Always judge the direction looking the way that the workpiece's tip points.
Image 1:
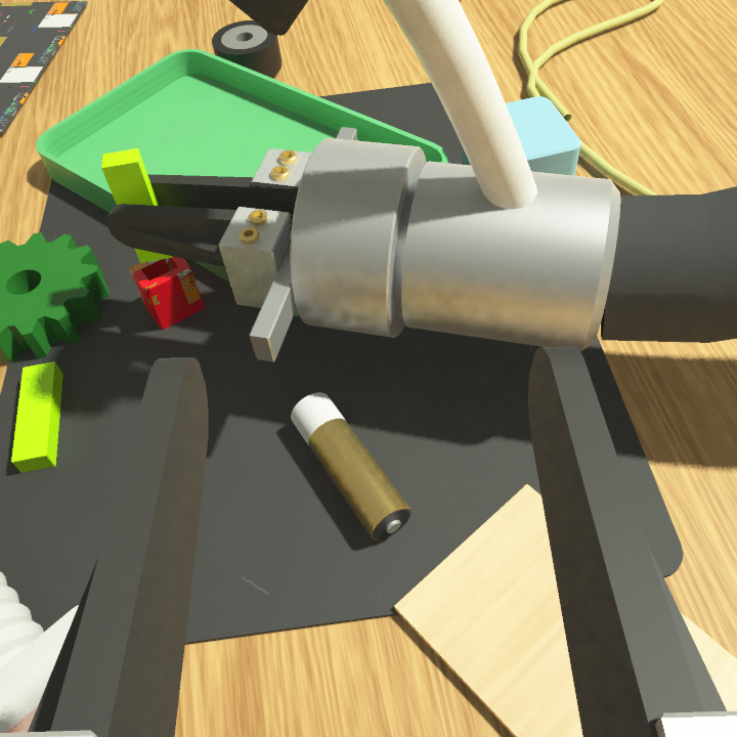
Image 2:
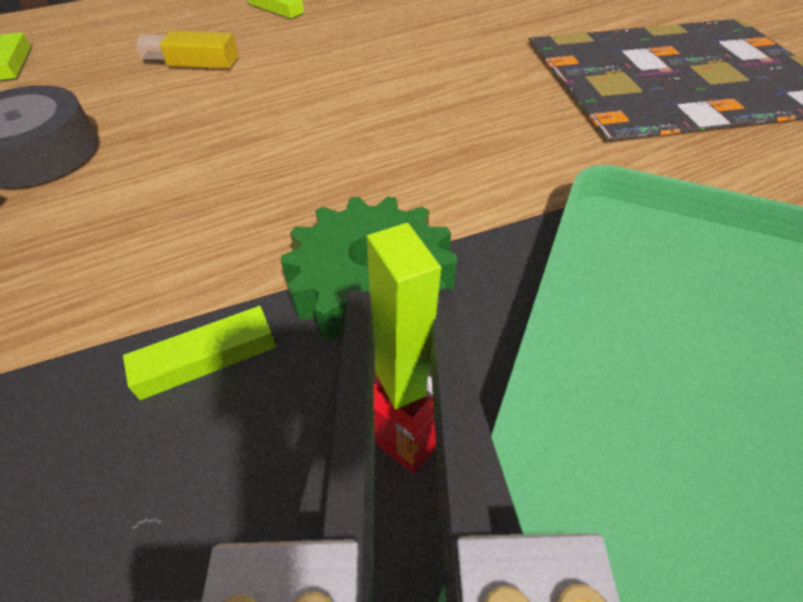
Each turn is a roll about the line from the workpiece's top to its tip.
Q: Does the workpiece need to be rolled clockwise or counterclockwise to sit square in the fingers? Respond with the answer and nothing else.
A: Clockwise
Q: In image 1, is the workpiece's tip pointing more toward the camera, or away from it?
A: Away
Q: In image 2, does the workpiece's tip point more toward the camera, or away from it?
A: Away
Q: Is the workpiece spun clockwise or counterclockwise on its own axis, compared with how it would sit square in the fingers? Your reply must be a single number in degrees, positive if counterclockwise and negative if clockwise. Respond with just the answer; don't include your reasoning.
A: 25
